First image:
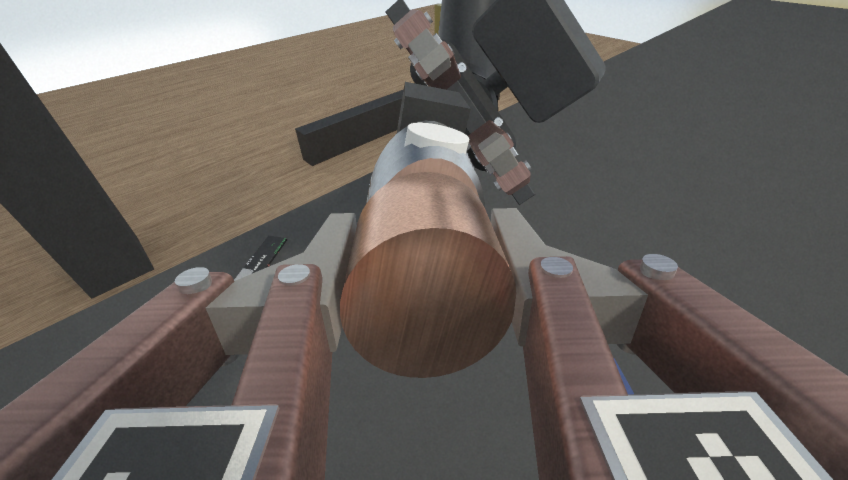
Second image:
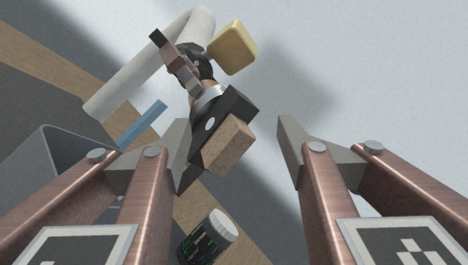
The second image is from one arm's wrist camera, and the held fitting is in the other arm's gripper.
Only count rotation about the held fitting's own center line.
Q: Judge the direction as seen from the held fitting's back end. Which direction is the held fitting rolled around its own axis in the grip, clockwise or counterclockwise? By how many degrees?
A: 12.6 degrees clockwise

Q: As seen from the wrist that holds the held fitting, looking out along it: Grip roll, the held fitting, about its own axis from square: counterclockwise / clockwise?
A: Clockwise

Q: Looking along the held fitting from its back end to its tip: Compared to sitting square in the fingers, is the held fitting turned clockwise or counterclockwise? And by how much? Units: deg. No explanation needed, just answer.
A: 12.6 degrees clockwise

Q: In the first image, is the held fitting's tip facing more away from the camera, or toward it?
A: Away

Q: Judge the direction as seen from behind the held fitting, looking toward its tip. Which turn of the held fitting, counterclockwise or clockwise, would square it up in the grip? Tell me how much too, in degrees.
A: 12.6 degrees counterclockwise
